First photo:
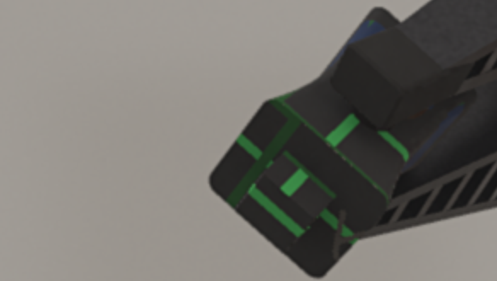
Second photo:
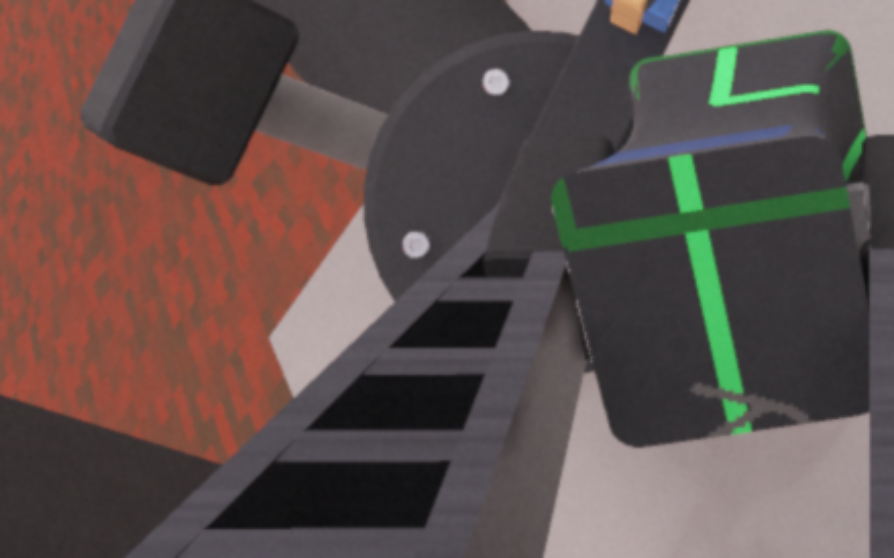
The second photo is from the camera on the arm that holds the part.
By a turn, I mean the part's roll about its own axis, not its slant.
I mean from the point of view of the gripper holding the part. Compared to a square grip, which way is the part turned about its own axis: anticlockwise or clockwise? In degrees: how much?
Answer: 9.2° anticlockwise

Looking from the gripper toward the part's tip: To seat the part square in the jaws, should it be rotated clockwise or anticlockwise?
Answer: clockwise

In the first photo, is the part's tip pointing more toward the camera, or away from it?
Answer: toward

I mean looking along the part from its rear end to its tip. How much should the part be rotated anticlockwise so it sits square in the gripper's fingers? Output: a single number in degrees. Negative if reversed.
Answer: -9.2

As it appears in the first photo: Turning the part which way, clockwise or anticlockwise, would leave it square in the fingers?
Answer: anticlockwise
